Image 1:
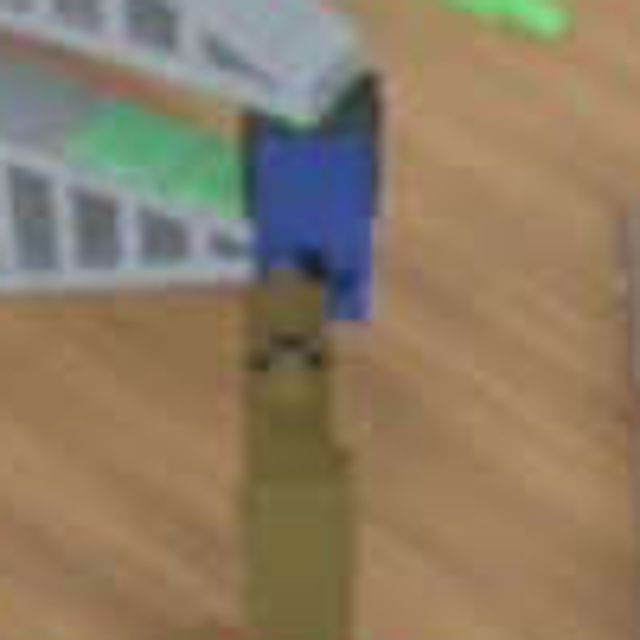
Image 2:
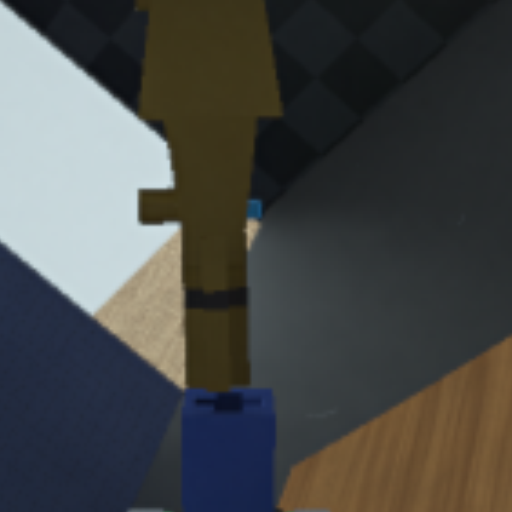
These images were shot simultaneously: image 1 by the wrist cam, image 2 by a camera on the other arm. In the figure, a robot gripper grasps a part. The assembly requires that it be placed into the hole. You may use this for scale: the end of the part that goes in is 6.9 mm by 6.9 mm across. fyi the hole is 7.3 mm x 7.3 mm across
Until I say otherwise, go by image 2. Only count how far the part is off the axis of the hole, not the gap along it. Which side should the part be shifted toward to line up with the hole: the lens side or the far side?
the far side
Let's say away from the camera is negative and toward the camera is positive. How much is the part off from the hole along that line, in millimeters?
+2.4 mm
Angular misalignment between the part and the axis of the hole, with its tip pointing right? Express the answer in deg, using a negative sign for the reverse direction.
1.5
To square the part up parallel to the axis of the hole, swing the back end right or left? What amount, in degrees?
right, 1.5°
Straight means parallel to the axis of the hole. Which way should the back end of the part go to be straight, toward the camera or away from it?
Toward the camera, by 1.9°.
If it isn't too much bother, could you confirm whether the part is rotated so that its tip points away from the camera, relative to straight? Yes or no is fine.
No
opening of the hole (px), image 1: x=311, y=281
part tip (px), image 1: x=284, y=292
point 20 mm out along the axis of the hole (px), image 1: x=313, y=453
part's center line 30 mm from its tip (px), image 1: x=296, y=563
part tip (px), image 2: x=218, y=384
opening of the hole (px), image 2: x=228, y=401
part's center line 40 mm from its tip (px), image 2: x=207, y=14
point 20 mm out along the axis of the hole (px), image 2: x=228, y=224
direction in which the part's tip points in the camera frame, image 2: [0.03, 0.99, 0.16]
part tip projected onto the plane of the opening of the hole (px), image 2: x=218, y=407
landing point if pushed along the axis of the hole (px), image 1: x=284, y=272
